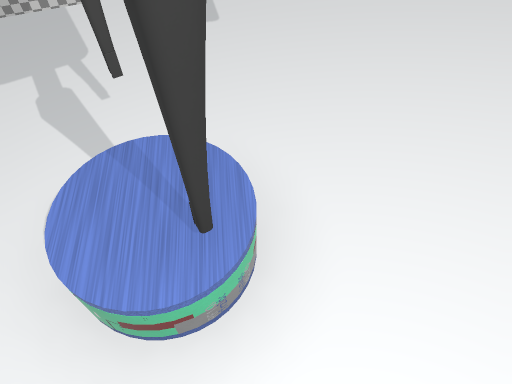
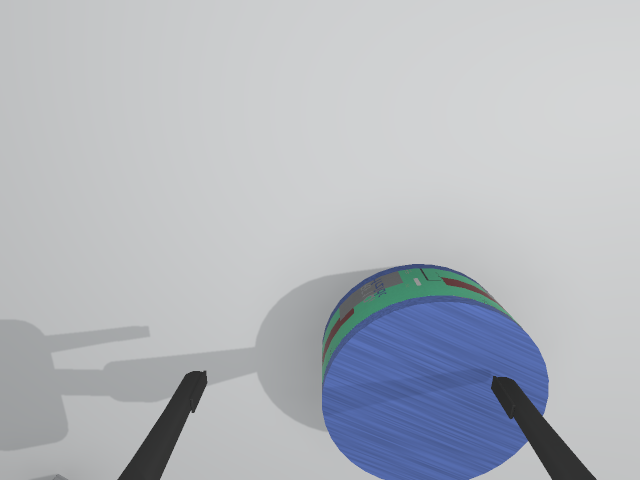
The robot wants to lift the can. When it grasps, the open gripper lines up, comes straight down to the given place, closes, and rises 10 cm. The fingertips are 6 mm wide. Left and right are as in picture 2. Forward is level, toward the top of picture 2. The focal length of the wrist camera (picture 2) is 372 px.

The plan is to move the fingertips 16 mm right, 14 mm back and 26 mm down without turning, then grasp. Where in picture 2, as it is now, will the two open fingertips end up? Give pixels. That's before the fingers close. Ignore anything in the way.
(264, 364) and (498, 369)

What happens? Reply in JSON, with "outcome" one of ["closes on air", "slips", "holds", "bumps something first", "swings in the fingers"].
{"outcome": "bumps something first"}

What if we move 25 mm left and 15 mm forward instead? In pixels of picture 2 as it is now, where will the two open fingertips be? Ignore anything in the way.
(129, 338) and (424, 344)

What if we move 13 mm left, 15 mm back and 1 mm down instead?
(176, 407) and (449, 412)

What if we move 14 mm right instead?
(246, 375) and (531, 381)

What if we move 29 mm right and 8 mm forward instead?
(286, 356) and (578, 362)

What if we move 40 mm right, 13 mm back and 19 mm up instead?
(317, 449) and (637, 455)
